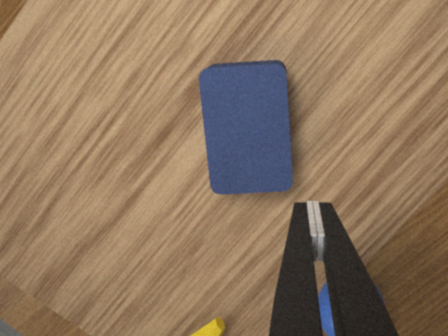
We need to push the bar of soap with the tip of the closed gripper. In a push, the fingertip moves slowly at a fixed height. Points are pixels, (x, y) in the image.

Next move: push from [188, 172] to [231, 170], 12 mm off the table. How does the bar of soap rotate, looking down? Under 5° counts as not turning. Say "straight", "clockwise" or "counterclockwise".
counterclockwise
